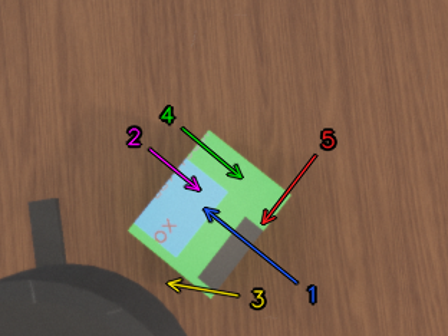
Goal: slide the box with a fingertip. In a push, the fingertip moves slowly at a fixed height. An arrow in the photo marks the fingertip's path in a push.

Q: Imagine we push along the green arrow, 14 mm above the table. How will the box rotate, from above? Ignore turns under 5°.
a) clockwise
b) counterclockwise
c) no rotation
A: a
